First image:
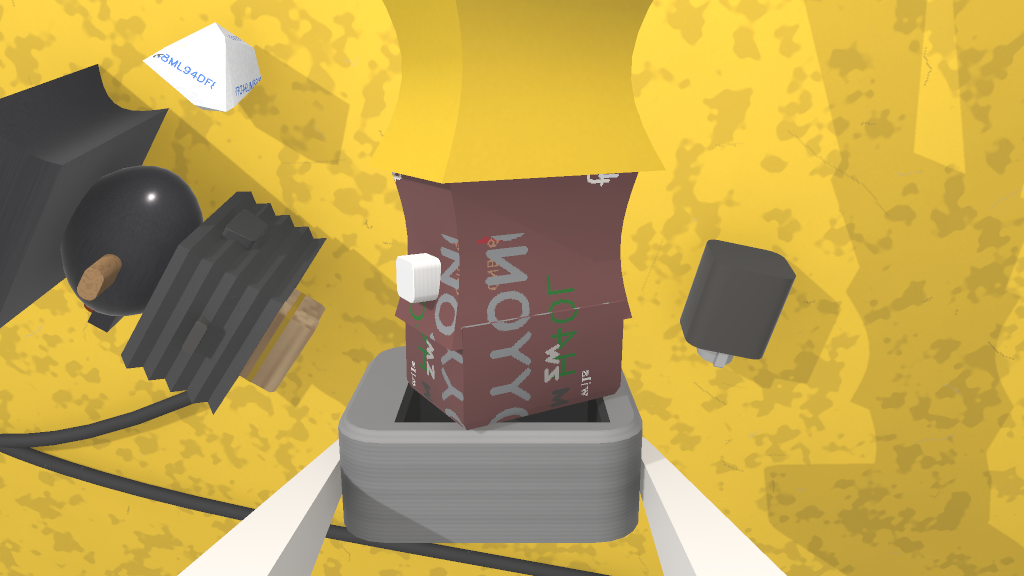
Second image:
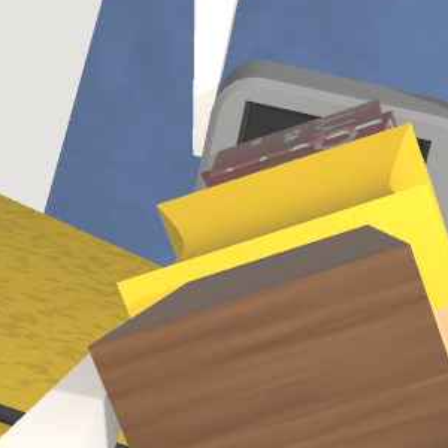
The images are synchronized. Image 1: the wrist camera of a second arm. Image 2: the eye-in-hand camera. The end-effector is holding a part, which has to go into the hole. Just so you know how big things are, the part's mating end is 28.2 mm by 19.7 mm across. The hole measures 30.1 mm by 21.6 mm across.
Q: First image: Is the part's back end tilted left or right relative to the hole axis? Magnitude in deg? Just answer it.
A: 0 degrees
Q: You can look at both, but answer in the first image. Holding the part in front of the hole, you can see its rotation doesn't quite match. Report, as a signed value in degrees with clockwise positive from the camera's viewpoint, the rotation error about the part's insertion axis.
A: -31 degrees
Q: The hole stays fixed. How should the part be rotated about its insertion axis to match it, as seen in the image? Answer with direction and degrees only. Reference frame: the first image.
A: clockwise 31 degrees
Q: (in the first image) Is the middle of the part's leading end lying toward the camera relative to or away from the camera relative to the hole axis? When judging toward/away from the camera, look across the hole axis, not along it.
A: Toward
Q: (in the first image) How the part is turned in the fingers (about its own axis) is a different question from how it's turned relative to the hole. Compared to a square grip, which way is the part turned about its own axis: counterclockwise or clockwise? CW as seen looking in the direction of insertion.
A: Counterclockwise
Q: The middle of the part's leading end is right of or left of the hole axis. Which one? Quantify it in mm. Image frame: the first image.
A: Right, 2 mm
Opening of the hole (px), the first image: (503,392)
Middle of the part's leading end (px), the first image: (512,390)
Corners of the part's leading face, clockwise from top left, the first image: (412,387), (549,359), (614,394), (466,430)
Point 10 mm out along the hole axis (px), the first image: (503,333)
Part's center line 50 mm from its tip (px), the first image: (515,67)
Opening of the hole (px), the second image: (323,186)
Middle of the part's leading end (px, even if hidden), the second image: (317,176)
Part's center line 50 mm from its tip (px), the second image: (310,287)
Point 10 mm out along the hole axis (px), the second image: (323,204)
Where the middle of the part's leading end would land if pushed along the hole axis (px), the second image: (317,175)
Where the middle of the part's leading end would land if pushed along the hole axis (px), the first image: (512,396)
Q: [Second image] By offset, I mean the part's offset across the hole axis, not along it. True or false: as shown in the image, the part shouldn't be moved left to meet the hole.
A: True
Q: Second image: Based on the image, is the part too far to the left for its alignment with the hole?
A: Yes
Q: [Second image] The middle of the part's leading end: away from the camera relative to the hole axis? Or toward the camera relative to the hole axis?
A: Toward
